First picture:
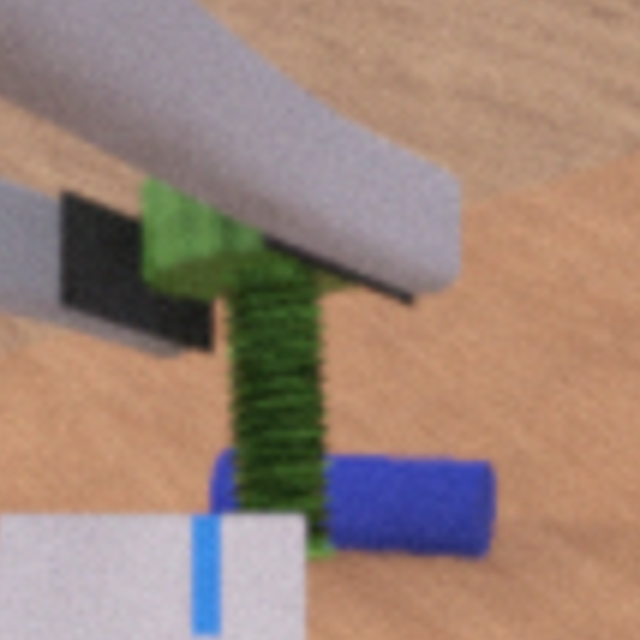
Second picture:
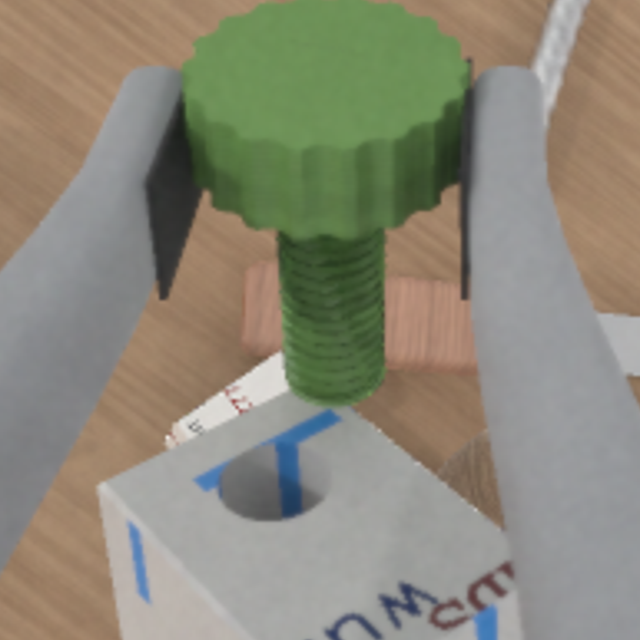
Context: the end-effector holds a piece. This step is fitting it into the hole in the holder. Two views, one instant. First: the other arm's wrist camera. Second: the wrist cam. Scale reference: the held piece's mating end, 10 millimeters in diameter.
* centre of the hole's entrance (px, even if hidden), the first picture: (157, 567)
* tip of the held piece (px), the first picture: (284, 559)
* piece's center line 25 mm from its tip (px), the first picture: (273, 293)
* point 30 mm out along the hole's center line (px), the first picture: (157, 244)
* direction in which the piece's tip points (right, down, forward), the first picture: [0.04, 1.00, 0.01]
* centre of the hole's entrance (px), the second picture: (275, 480)
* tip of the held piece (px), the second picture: (335, 373)
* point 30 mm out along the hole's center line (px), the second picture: (249, 198)
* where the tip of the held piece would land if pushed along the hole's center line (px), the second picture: (336, 389)
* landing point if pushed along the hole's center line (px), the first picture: (284, 580)

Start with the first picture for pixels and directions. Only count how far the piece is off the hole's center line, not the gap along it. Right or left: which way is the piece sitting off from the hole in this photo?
right

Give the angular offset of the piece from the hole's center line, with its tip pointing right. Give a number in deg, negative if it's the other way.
2

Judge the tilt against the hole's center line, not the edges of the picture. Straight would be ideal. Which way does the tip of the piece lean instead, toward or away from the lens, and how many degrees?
Away from the lens, 6°

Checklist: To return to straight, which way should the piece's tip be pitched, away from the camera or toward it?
The tip should be pitched 6° toward the camera.

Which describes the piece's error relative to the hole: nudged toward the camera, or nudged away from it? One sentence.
It's nudged away from the camera.

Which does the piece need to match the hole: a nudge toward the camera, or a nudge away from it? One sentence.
It needs a nudge toward the camera.

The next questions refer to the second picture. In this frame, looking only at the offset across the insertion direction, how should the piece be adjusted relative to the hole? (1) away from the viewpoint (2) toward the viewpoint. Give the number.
2

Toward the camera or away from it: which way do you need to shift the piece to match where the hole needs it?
Toward

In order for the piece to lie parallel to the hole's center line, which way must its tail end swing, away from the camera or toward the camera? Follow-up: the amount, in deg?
away, 7 degrees

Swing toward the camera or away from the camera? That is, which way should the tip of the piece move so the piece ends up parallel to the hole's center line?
toward
